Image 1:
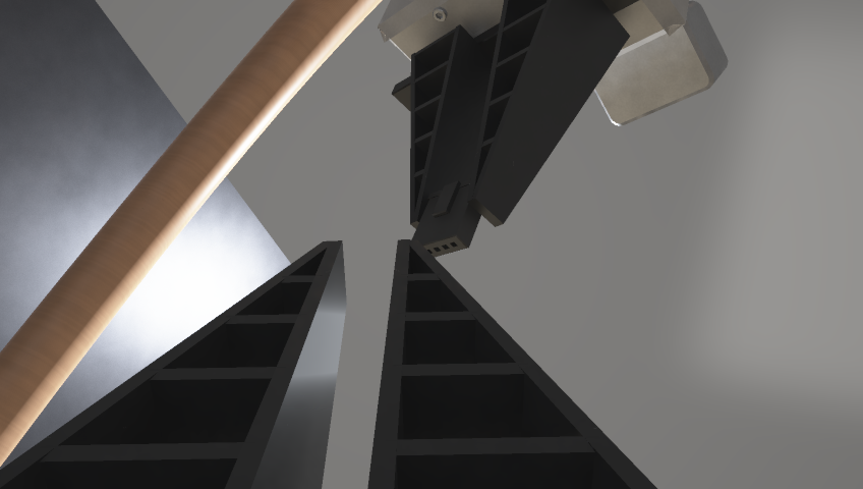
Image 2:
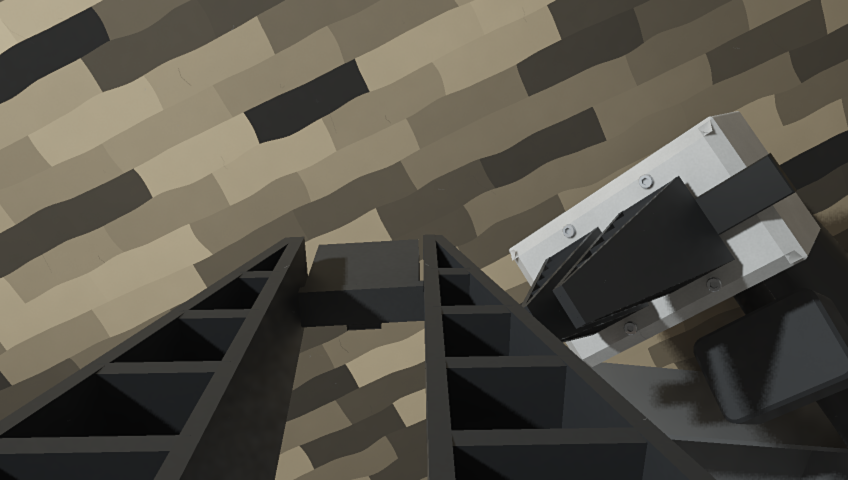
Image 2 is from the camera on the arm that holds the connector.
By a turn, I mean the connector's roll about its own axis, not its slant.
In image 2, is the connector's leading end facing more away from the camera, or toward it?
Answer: Away
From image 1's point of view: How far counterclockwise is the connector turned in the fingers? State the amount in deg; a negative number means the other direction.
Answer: -2
